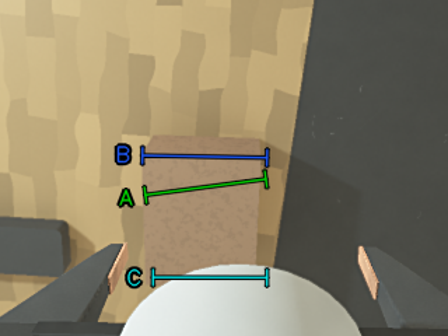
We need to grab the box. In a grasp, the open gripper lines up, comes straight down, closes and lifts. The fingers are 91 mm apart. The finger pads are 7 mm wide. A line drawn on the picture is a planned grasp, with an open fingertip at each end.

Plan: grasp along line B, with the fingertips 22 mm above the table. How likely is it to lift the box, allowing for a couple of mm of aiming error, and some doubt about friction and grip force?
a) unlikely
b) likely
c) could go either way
b
